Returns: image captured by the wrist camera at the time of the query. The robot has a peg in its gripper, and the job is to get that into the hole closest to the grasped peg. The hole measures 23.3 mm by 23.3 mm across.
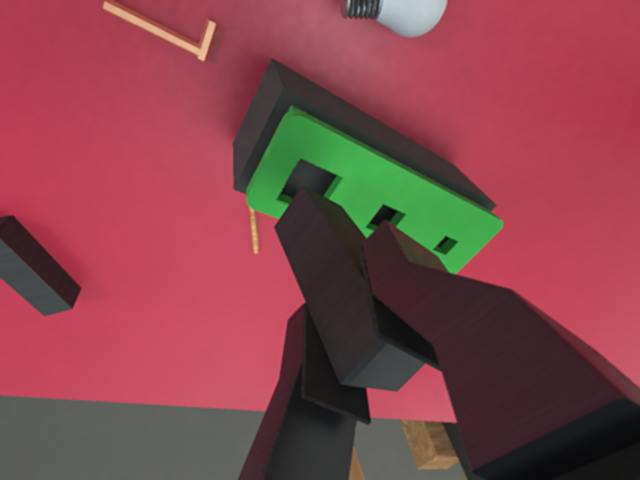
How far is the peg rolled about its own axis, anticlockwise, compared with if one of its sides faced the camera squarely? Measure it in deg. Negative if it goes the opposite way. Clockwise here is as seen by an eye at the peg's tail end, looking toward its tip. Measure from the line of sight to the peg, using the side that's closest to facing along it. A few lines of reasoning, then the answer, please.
Across its tip, its midline runs from (295, 232) to (319, 196)
Square to the camera, that would run from (288, 226) to (326, 203)
So it's rolled about 29° anticlockwise
So: +29
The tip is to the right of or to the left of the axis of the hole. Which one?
left
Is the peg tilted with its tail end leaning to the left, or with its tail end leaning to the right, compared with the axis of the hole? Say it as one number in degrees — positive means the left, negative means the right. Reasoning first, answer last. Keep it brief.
Tip at (307, 214)
50 mm back along its center line: (357, 299)
If it were straight, that would be at (336, 311)
The difference has a component of 24.3 px to the right
At about 3.39 px/mm, that's 24.3 / 3.39 = 7.2 mm
Its tail end leans asin(7.2 / 50) = 8° that way, so its tip points to the left
So: -8
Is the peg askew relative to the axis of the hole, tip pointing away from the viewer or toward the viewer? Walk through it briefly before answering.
Tip at (307, 214)
50 mm back along its center line: (357, 299)
If it were straight, that would be at (336, 311)
The difference has a component of 3.1 px toward the viewer
At about 2.11 px/mm, that's 3.1 / 2.11 = 1.5 mm
Its tail end leans asin(1.5 / 50) = 2° that way, so its tip points away from the viewer
So: away
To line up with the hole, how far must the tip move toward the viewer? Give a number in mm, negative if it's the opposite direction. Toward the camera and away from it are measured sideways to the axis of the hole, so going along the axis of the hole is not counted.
-5.5
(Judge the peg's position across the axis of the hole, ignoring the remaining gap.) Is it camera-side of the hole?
Yes.
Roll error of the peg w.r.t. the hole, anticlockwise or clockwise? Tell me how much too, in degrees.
clockwise, 6 deg
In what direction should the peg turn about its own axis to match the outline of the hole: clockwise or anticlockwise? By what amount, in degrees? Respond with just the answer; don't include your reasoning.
anticlockwise, 6 deg
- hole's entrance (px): (310, 189)
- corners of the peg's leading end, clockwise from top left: (301, 187), (336, 205), (312, 239), (277, 224)
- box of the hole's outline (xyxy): [276, 158, 343, 215]
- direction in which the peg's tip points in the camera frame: [-0.32, -0.55, 0.77]
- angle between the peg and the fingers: 18 deg
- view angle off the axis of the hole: 33 deg
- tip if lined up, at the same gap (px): (321, 221)
